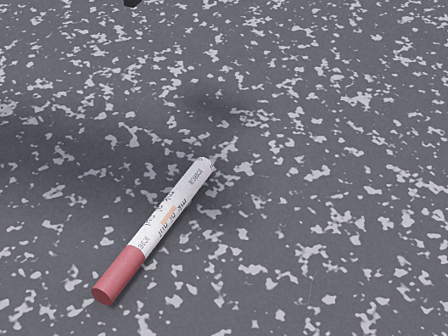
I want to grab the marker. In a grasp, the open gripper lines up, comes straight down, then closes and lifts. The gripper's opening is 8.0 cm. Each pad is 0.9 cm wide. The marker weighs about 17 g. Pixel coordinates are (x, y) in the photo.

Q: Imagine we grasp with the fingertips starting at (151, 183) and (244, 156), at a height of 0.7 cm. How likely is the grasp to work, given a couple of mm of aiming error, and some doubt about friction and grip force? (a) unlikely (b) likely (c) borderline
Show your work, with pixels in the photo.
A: Way in: clear.
The fingers overlap it by 0.9 cm from their tips.
They meet a corner or a slope.
That's too steep for friction to hold.
Answer: a
